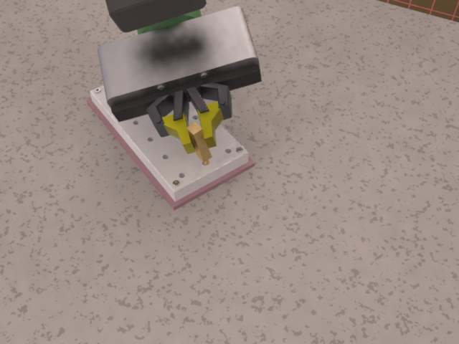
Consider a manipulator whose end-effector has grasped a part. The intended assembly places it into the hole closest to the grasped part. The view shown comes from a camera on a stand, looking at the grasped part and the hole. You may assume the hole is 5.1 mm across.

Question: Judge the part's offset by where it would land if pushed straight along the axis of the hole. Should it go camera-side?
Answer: No.

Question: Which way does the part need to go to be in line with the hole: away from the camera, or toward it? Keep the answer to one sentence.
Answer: It needs to go away from the camera.

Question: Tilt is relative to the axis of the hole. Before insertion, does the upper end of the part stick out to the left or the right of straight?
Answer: left

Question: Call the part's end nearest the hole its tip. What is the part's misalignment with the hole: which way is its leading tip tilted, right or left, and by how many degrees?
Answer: Right, 12 degrees

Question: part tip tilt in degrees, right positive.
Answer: 12
